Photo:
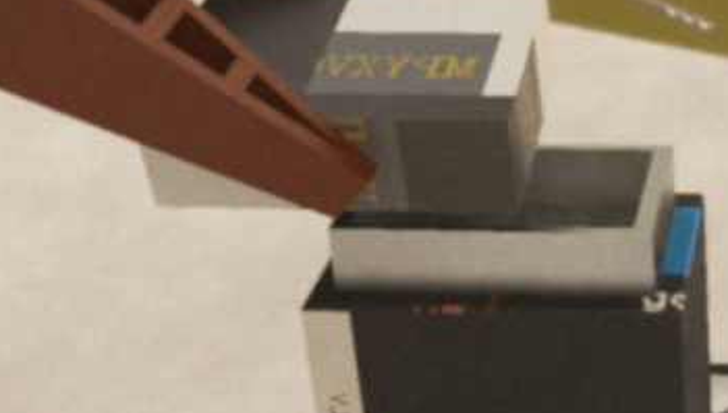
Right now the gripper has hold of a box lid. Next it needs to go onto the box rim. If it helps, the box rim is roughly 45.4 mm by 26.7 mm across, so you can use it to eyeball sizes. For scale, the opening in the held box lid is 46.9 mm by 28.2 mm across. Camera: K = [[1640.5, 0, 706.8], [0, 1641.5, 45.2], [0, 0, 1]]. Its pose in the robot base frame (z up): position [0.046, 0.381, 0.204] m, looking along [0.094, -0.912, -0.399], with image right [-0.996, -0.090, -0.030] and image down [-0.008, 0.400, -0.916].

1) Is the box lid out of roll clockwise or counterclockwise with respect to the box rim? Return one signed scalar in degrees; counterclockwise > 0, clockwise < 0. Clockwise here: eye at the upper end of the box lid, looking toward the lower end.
1
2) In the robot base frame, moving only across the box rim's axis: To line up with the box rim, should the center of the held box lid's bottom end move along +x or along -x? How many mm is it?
22 mm -x
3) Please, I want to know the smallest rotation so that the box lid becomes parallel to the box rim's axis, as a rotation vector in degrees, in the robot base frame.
[10, 1, 0]
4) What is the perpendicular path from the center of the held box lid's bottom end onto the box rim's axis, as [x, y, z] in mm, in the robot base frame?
[-21.8, 4.3, 0.0]
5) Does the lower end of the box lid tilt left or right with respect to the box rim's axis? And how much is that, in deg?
2° right
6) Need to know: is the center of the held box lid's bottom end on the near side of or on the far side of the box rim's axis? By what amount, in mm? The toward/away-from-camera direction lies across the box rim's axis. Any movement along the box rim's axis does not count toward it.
10 mm to the far side
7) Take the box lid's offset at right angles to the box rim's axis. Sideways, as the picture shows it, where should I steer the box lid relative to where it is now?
Further right
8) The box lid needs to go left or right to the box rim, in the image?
Right
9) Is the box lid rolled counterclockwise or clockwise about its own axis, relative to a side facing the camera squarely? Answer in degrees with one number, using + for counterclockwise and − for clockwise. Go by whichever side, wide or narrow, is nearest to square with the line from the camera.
-20
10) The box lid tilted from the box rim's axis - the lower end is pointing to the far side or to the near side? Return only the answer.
Far side
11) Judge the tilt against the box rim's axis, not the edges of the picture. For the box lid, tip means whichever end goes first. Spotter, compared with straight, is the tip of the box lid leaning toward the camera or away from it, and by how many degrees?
Away from the camera, 10°
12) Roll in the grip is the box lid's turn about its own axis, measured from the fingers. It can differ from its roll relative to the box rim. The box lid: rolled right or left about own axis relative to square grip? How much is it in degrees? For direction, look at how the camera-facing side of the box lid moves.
3° left
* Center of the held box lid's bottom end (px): (365, 140)
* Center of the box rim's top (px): (507, 185)
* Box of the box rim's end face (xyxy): [327, 141, 673, 234]
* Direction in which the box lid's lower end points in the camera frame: [0.03, 0.84, 0.55]
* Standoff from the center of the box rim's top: 5 mm
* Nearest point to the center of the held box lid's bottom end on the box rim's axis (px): (505, 156)
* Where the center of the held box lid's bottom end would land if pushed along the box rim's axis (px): (368, 169)
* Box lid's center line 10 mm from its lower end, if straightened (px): (357, 79)
